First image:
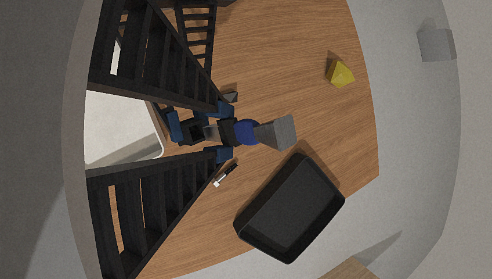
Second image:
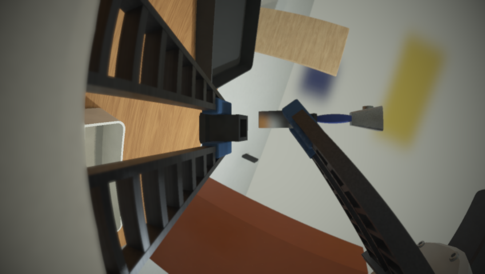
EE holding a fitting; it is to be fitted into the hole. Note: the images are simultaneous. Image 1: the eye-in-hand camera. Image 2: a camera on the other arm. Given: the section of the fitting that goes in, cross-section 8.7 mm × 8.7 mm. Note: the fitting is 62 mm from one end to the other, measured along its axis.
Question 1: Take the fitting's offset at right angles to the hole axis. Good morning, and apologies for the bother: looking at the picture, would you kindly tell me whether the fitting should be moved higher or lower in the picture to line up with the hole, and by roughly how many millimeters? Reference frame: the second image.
Lower, by 4.2 mm

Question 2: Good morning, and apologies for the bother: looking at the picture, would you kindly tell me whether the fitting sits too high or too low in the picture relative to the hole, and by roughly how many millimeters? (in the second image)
Too high, by 4.2 mm

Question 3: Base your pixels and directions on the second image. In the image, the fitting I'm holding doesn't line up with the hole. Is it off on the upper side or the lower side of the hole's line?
upper

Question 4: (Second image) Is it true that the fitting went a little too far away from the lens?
Yes

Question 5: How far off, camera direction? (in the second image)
1.1 mm too far from the camera.
